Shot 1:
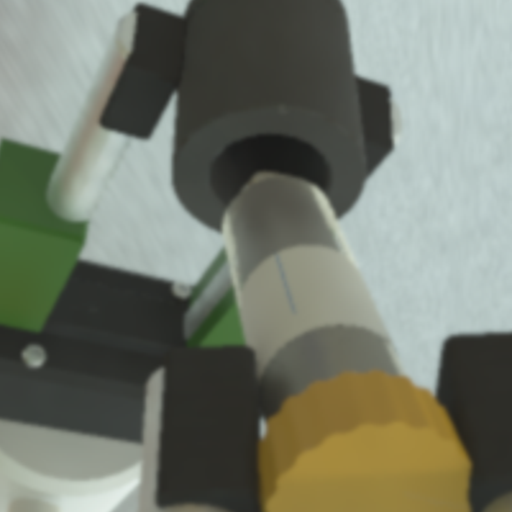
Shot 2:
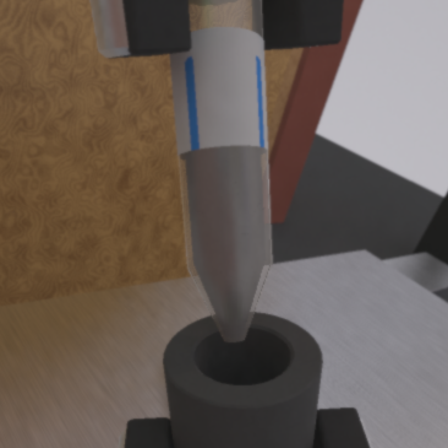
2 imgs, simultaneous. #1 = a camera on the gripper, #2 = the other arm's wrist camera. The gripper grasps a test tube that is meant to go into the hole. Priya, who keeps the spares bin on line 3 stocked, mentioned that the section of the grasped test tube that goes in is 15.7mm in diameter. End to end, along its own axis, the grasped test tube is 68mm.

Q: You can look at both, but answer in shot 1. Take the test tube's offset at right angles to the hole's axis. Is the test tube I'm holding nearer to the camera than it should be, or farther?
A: It's nearer than it should be.
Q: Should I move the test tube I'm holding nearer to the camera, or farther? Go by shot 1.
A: I should move it farther.
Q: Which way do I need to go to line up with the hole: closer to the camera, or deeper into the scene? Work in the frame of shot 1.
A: Deeper into the scene.
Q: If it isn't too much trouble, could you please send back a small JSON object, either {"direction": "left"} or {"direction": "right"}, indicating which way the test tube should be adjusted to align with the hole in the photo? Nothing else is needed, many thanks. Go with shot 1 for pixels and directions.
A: {"direction": "right"}
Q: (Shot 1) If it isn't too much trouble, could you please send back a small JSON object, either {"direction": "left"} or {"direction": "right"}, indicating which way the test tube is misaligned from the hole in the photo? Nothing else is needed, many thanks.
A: {"direction": "left"}
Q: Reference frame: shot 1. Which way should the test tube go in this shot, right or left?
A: It should go right.
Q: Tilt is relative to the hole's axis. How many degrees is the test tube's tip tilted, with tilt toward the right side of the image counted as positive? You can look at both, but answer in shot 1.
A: -8°
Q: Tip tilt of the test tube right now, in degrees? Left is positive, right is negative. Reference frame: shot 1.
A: +8°
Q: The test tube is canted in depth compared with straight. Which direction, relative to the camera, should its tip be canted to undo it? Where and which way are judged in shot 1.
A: Toward the camera
